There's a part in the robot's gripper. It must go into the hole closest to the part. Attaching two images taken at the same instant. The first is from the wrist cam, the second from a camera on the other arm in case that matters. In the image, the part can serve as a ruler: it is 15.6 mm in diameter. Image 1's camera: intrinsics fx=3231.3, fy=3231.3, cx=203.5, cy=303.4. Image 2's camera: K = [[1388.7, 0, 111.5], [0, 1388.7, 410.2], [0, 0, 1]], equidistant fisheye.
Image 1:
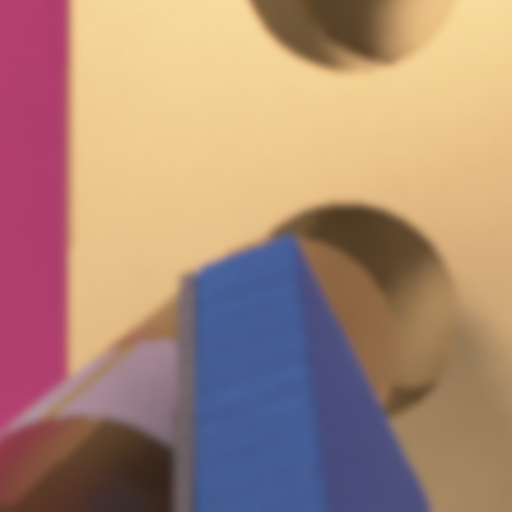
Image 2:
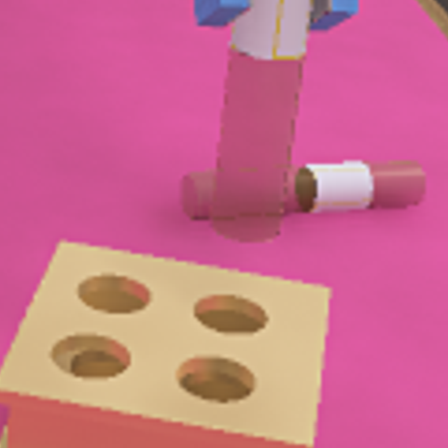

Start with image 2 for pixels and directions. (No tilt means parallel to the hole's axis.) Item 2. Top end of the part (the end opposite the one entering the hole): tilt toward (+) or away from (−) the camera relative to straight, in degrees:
-3.8°
